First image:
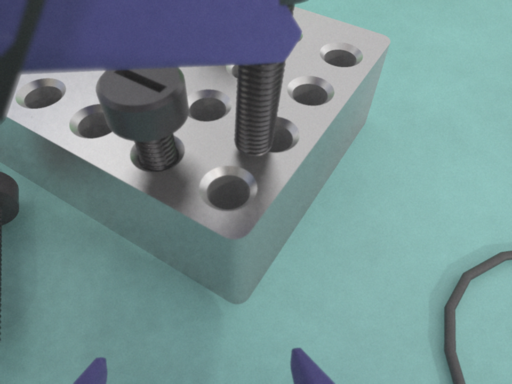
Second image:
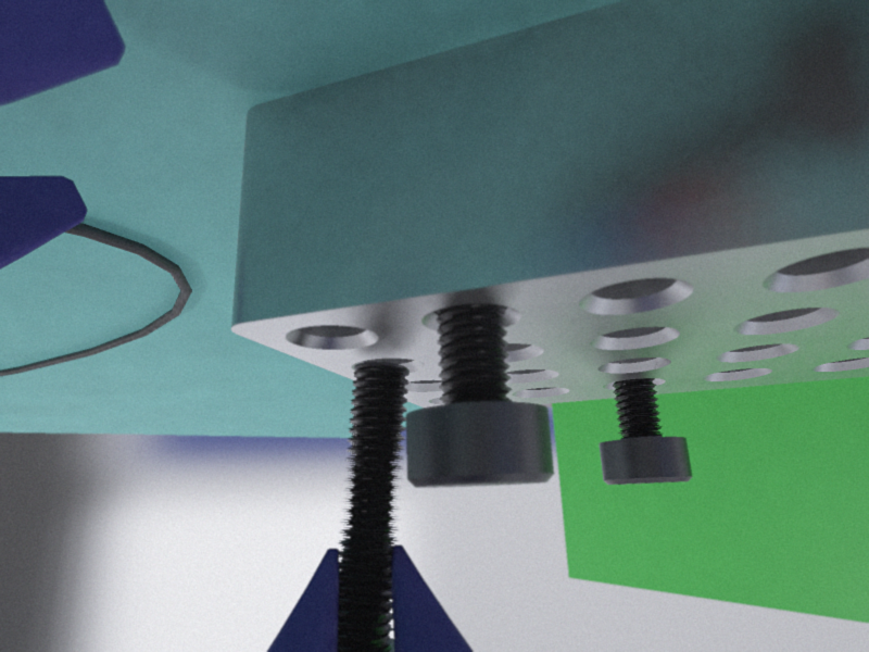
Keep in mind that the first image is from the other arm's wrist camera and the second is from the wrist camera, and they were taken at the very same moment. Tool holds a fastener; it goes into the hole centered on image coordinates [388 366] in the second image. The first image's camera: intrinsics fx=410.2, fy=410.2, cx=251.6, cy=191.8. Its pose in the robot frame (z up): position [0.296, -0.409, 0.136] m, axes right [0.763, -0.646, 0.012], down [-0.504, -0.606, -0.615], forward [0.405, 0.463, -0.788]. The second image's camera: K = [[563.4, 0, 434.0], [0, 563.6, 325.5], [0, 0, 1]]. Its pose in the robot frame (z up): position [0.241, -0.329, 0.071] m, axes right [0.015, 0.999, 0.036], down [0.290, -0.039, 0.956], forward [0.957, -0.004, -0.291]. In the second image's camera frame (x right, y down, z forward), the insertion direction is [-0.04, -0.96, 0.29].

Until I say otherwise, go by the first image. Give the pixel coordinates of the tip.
(253, 142)
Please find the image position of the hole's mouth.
(273, 133)
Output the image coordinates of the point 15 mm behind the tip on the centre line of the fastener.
(257, 107)
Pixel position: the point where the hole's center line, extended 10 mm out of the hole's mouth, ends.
(275, 109)
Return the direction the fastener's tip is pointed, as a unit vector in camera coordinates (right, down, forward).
[-0.07, 0.56, 0.83]
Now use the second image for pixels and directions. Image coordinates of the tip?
(382, 367)
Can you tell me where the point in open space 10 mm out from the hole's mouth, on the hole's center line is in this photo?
(389, 411)
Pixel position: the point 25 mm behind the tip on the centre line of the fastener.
(372, 492)
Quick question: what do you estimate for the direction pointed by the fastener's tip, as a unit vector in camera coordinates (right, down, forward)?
[0.05, -0.95, 0.29]
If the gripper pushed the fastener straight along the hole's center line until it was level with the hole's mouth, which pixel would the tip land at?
(382, 357)
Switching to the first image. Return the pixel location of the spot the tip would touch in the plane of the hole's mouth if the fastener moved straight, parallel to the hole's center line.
(253, 147)
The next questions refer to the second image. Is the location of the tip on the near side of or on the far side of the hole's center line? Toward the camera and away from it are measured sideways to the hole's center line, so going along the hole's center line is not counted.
Near side
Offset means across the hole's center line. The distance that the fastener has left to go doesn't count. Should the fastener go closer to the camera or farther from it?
Farther
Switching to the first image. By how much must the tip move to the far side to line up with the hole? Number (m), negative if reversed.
0.0067
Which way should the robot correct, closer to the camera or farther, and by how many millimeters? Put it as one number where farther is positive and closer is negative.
+6.7 mm
